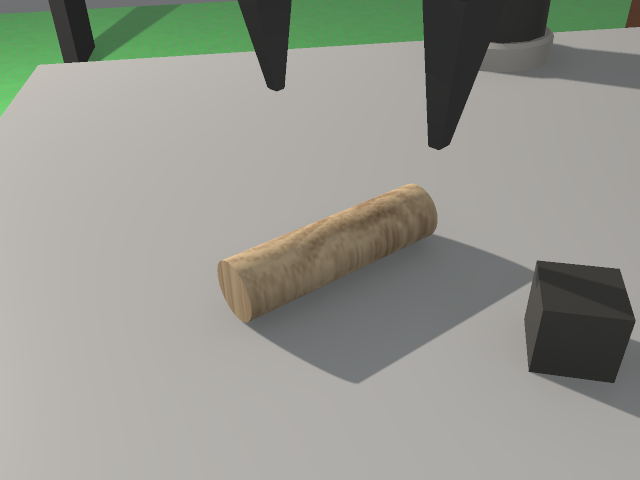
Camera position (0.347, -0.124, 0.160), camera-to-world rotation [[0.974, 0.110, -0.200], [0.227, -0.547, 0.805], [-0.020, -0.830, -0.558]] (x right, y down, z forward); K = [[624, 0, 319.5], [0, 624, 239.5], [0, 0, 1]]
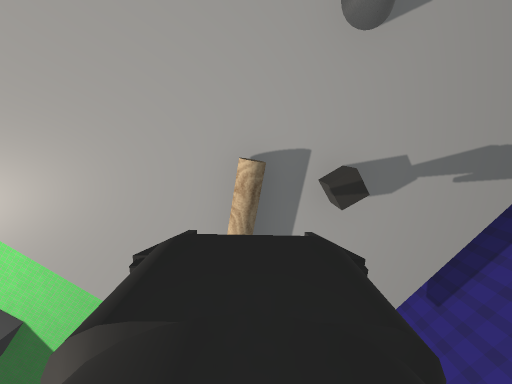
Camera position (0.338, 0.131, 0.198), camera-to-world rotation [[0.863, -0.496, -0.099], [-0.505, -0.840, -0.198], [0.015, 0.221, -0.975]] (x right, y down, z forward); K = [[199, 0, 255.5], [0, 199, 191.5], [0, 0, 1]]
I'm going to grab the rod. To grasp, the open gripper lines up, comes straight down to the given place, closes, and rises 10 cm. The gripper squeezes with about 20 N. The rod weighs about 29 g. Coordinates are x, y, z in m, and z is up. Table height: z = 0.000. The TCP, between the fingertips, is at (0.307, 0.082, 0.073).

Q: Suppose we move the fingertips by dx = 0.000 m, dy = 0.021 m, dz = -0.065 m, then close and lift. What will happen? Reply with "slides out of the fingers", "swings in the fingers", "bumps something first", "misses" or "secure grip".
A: secure grip

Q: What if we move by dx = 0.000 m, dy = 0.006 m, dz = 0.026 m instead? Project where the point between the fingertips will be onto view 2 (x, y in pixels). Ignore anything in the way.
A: (245, 244)

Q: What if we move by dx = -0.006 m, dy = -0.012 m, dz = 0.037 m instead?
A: (251, 288)
